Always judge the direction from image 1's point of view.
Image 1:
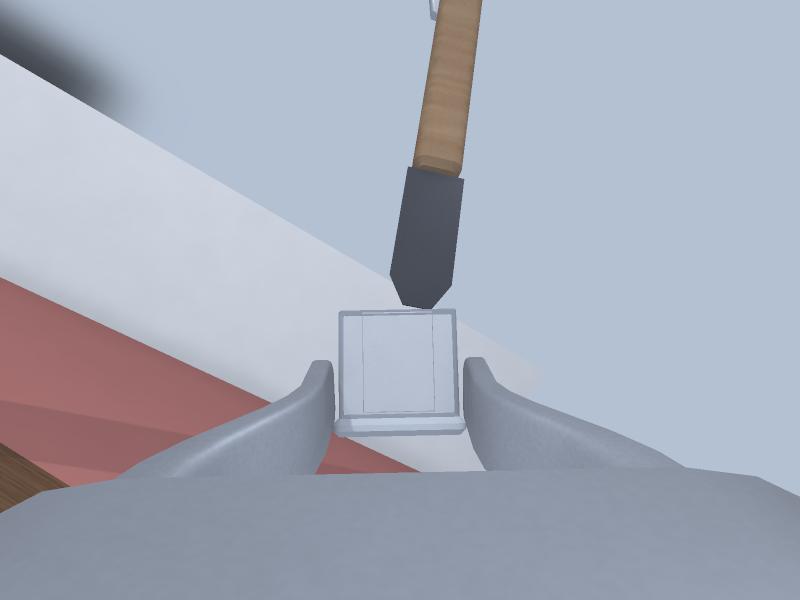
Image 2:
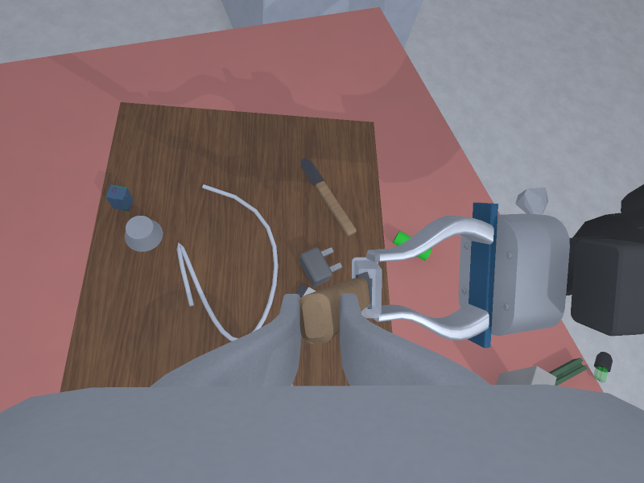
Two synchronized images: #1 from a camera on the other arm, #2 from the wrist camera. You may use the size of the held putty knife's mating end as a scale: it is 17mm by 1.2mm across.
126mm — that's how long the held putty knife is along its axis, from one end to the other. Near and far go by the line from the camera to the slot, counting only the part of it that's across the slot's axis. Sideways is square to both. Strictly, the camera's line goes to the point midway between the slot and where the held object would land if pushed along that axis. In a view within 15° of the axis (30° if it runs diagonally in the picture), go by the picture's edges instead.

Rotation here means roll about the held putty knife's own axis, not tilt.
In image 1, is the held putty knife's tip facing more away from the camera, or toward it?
toward

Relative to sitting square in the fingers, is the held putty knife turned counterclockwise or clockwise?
clockwise

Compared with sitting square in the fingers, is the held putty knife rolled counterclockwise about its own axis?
no
